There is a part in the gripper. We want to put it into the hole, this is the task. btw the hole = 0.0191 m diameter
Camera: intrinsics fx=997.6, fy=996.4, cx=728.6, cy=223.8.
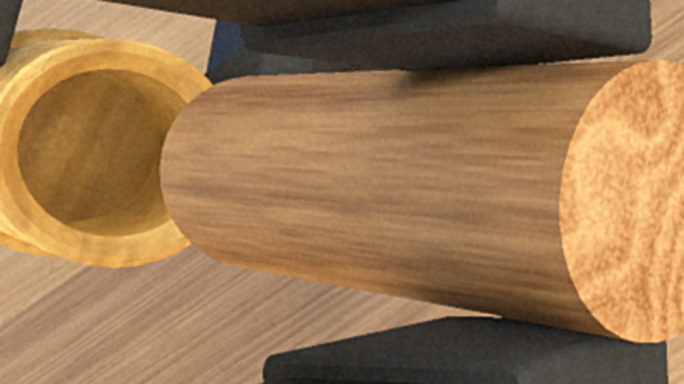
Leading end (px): (261, 173)
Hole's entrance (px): (123, 154)
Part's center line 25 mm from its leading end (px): (416, 184)
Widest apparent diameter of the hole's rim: 191 px
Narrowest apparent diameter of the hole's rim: 169 px
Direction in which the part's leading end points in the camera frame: [-0.80, -0.07, 0.60]
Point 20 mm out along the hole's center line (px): (192, 167)
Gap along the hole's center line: 26.4 mm
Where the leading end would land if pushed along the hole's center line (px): (162, 155)
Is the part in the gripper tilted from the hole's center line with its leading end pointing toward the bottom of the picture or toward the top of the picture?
Down
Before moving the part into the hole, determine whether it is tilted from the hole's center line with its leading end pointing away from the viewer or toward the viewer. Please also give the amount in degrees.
4 deg toward
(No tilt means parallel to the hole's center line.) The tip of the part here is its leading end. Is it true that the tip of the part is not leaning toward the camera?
No
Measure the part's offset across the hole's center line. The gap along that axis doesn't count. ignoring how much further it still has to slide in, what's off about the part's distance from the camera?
it's too far
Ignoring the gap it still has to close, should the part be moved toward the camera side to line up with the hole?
Yes
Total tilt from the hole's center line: 5 deg
